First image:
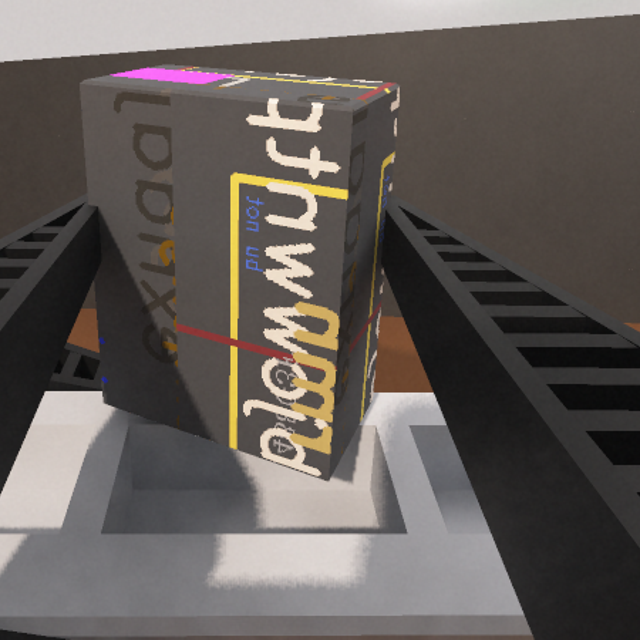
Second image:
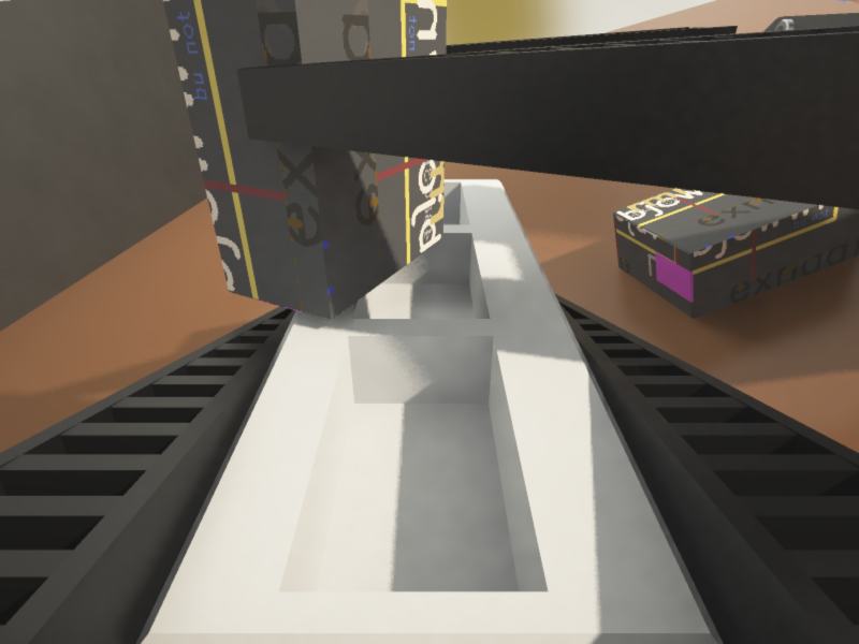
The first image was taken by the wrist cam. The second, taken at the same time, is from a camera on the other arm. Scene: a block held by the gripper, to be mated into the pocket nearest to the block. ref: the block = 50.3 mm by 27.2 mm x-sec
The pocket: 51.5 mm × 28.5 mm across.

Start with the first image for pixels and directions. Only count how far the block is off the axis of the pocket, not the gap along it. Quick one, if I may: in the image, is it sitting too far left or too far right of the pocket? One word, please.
left

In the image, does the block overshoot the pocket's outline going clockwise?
Yes.

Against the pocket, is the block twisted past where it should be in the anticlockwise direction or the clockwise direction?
clockwise

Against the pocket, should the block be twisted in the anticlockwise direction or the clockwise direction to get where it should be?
anticlockwise

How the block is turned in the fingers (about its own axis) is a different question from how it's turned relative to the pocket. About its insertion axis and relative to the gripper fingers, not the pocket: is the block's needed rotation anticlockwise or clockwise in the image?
anticlockwise

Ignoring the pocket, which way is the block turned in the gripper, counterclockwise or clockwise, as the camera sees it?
It's turned clockwise in the gripper.

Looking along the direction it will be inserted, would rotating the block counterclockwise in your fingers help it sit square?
Yes

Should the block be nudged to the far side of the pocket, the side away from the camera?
No

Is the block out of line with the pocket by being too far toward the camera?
No
